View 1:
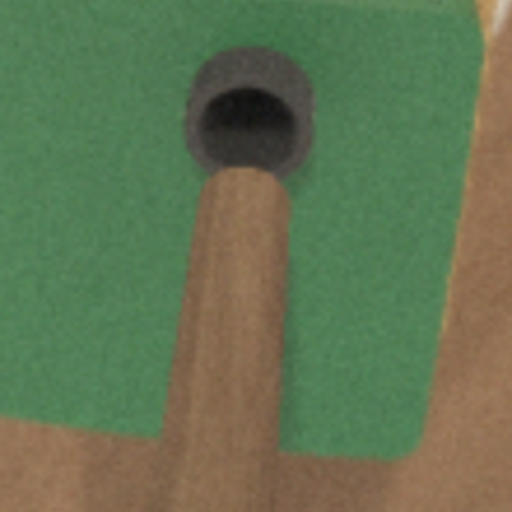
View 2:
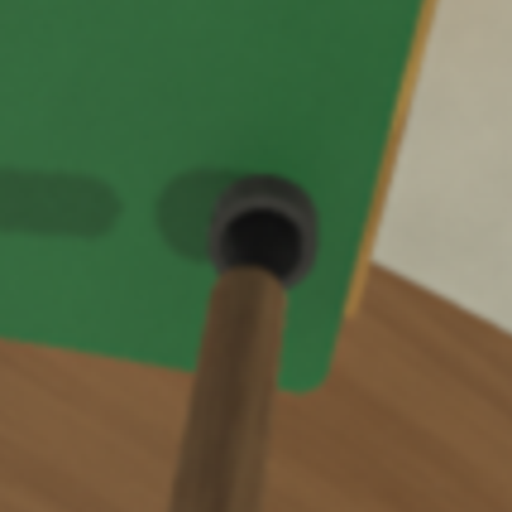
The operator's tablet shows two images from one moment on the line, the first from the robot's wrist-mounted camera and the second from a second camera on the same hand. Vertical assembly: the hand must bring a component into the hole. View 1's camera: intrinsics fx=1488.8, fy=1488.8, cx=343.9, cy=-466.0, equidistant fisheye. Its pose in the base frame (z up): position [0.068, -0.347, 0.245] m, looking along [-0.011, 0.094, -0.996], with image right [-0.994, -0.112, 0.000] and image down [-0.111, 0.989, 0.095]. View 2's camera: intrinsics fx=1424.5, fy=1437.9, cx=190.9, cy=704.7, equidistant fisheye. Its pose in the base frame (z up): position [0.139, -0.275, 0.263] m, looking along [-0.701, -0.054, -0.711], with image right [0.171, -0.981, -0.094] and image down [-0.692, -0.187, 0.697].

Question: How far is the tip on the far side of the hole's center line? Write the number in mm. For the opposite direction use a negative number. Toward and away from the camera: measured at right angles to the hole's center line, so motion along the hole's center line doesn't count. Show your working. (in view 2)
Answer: View 2: tip at (248, 296), hole at (262, 246)
View 1: tip at (244, 199), hole at (248, 131)
Let g be the gap along the axis, d the offset away from view 2's camera, and s the offset to the right in view 2
s ≈ -0.7 mm
In view 2 it looks 5.2 mm out along the axis: 0.44 g + 0.9 d = 5.2
In view 1 it looks 5.9 mm out along the axis: 0.48 g - 0.09 d - 0.87 s = 5.9
Solving: g = 11.1 mm, d = 0.4 mm
=> 0.4
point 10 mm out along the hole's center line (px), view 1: (241, 185)
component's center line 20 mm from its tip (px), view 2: (232, 401)
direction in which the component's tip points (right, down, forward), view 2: [0.11, -0.70, 0.71]
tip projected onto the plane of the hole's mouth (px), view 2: (255, 248)
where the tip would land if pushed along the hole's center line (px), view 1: (252, 138)
